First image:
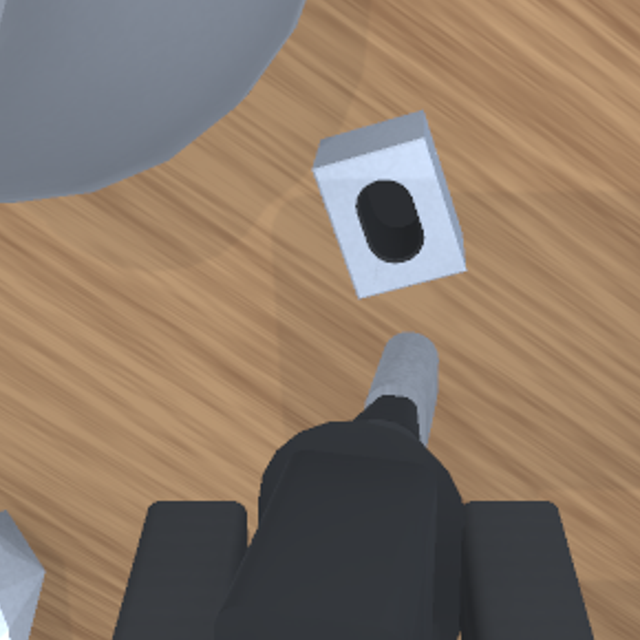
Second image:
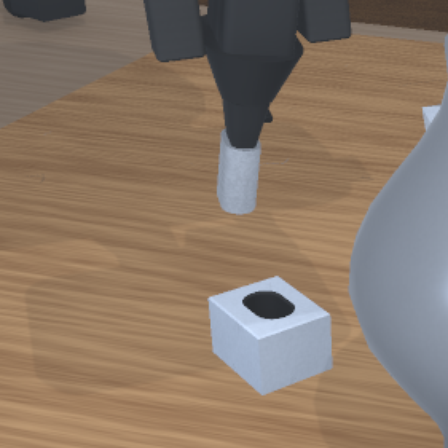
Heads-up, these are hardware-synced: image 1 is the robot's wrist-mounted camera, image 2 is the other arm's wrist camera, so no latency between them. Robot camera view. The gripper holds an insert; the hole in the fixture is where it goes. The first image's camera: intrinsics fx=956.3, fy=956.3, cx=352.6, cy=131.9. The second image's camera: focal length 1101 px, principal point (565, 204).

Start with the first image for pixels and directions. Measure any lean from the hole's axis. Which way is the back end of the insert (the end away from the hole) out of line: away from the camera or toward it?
Toward it
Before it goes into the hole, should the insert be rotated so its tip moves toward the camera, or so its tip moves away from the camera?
It should be rotated so its tip moves toward the camera.
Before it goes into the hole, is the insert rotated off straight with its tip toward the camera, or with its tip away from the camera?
It's rotated with its tip away from the camera.
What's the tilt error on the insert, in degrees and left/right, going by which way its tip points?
7° right
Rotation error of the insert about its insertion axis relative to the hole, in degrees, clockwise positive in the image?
+18
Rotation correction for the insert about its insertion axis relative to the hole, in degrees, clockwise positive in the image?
-18
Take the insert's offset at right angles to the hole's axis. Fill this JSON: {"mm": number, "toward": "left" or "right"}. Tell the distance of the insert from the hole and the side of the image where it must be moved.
{"mm": 3.5, "toward": "left"}
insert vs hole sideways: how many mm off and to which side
3.5 mm, right
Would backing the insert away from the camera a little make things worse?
Yes
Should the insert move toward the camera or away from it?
toward
